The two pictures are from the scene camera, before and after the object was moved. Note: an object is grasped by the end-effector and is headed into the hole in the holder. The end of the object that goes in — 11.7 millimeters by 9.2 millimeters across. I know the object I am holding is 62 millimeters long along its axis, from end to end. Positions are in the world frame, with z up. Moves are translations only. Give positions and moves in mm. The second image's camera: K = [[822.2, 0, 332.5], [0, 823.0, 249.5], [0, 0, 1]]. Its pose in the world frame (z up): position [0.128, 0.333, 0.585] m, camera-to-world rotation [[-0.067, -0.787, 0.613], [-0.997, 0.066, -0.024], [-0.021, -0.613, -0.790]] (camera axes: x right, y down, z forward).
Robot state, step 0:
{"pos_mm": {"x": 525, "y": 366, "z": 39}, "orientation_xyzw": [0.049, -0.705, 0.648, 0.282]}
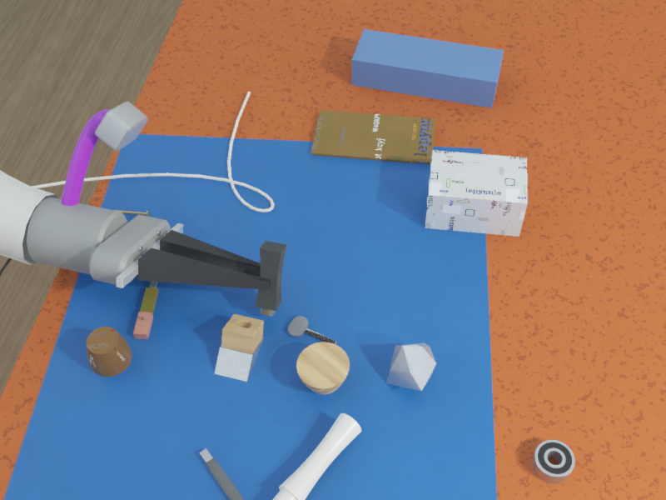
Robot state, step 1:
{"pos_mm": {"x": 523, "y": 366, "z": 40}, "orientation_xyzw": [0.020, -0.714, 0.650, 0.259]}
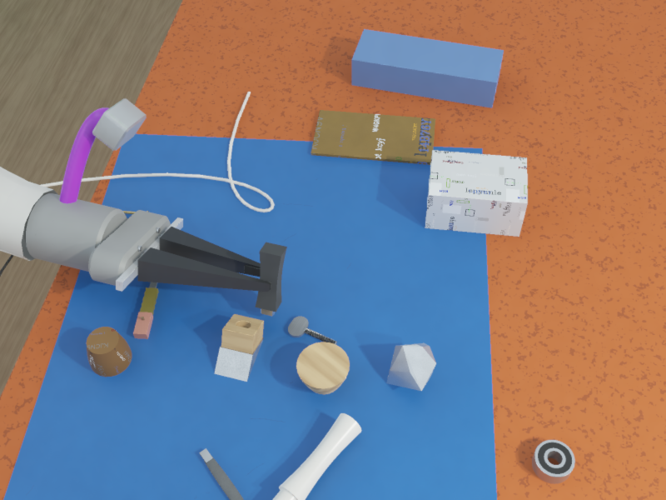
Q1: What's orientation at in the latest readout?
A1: [0.020, -0.714, 0.650, 0.259]
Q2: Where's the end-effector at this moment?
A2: {"x": 523, "y": 366, "z": 40}
